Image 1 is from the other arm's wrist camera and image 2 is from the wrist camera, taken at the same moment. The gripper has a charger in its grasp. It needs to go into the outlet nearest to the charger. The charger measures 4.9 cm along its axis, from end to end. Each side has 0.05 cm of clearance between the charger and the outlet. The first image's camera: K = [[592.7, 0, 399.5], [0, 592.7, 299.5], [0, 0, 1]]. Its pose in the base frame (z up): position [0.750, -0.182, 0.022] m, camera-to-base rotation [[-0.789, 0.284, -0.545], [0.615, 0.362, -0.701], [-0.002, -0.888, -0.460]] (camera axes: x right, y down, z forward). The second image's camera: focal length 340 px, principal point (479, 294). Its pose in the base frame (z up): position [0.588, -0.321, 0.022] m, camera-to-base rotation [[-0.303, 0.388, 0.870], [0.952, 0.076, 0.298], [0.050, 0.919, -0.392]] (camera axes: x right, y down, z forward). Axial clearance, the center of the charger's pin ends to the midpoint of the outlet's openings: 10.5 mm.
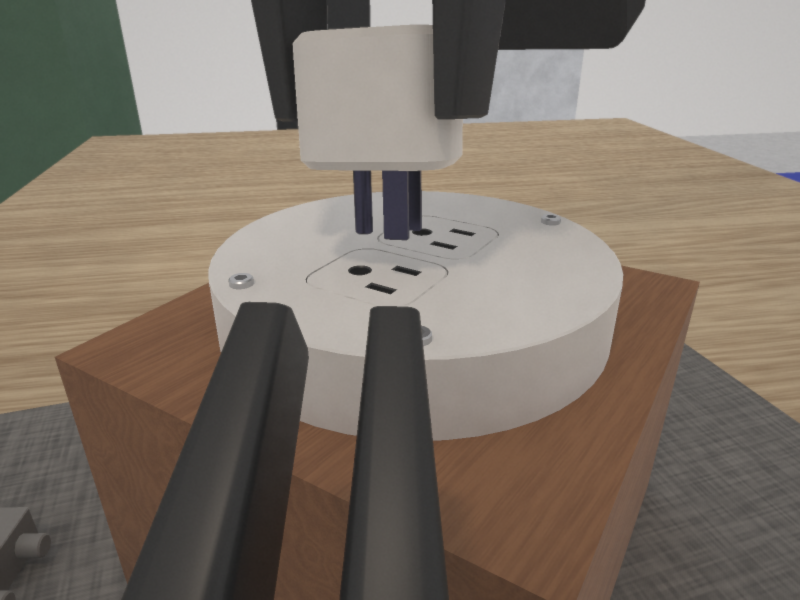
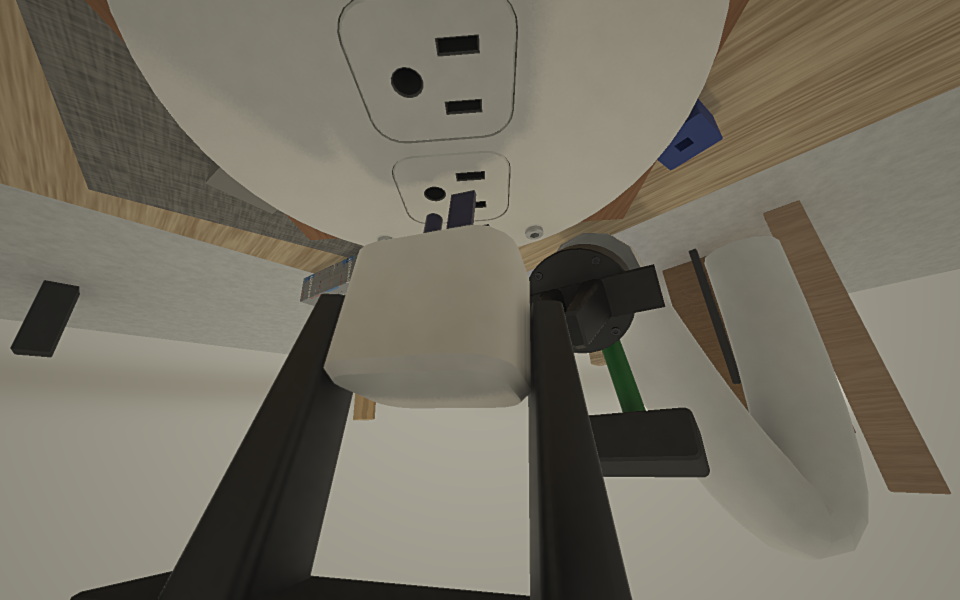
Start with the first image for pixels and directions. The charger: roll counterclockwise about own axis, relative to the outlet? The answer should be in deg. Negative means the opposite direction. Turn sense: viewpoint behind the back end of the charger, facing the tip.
15
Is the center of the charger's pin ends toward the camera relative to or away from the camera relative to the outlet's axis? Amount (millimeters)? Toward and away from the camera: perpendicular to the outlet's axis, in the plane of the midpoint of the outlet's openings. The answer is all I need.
Away, 3 mm
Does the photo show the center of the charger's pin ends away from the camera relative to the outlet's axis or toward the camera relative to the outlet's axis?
Away
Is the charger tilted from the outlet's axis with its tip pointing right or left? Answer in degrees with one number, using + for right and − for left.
1
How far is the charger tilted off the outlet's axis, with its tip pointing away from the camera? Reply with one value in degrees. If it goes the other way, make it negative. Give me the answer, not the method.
-10
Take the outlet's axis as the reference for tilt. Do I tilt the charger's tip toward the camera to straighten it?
No.
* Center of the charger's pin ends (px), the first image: (385, 234)
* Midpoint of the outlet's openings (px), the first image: (377, 275)
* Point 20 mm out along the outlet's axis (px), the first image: (376, 203)
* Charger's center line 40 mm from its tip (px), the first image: (380, 73)
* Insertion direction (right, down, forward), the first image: [0.00, 0.89, 0.46]
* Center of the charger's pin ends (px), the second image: (454, 214)
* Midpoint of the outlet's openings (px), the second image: (454, 192)
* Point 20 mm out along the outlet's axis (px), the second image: (456, 251)
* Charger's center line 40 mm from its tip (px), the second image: (435, 352)
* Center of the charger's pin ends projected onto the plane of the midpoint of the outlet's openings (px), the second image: (453, 184)
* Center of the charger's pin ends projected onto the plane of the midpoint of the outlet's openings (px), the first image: (385, 270)
